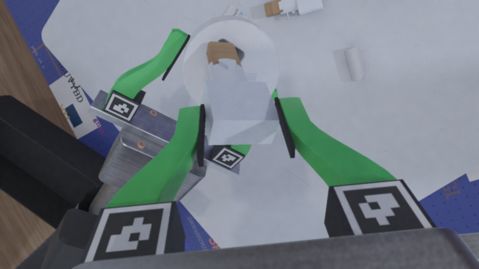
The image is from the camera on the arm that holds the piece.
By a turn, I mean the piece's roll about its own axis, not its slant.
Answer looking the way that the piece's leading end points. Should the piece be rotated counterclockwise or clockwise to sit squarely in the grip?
Counterclockwise
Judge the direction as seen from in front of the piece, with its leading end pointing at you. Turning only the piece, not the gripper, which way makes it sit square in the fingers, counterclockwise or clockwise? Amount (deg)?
15° clockwise
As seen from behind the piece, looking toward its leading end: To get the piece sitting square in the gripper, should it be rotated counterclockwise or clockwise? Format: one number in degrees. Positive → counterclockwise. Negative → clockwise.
+15
